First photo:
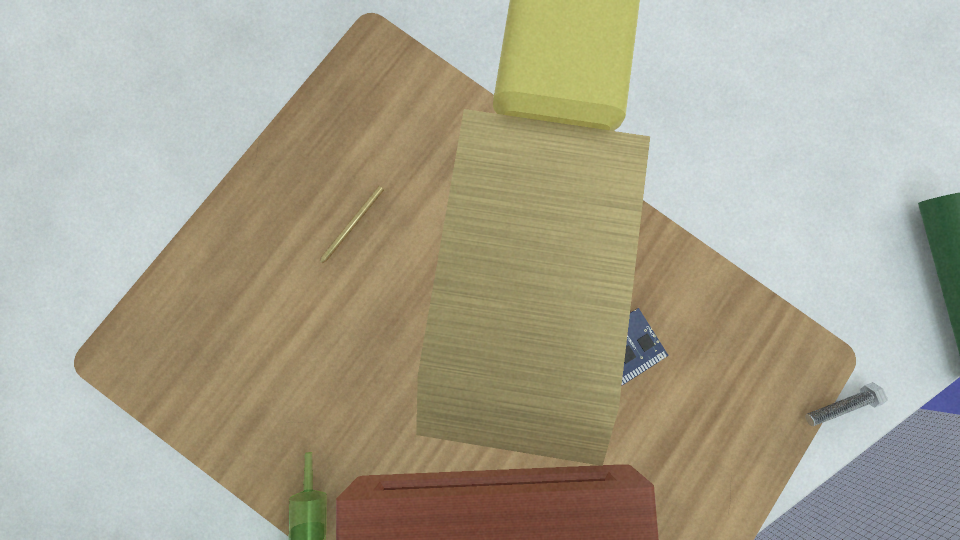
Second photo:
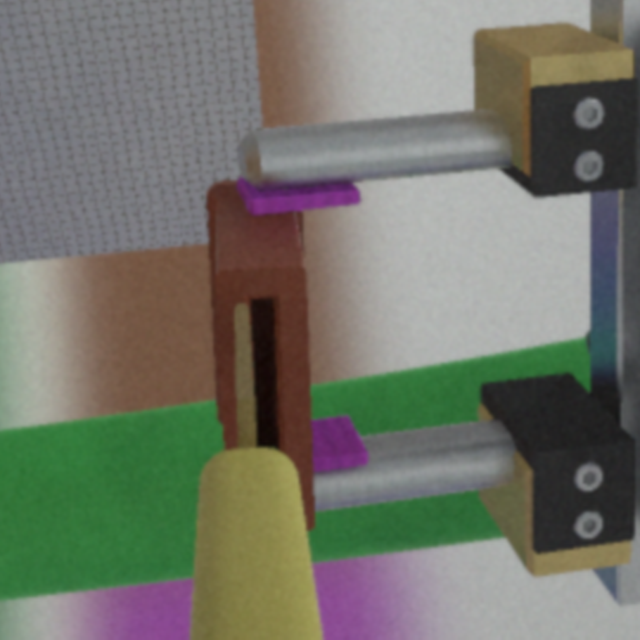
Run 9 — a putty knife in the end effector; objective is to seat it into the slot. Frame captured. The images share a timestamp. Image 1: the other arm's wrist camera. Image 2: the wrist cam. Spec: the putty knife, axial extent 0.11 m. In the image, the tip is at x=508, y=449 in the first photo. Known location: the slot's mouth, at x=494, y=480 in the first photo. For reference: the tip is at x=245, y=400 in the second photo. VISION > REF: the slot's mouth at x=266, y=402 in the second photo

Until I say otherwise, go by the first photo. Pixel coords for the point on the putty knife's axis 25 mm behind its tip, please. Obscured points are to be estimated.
x=534, y=270

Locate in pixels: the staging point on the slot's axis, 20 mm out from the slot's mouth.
x=487, y=326

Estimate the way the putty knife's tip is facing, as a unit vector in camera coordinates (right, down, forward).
[-0.16, 0.98, -0.15]

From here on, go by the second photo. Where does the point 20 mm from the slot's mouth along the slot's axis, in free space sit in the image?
x=272, y=484

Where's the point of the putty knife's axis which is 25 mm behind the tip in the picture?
x=248, y=465

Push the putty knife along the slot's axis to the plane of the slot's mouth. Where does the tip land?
x=245, y=388

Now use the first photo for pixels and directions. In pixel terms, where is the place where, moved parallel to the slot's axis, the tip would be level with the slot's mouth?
x=510, y=474

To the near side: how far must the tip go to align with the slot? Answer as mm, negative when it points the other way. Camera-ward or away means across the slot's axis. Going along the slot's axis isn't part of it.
2.8

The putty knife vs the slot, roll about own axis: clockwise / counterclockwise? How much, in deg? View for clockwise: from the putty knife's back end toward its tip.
0 degrees

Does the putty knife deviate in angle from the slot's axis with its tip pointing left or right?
left

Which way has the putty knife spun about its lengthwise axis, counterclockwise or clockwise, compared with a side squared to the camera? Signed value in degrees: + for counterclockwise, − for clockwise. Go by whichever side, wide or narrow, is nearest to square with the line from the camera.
4
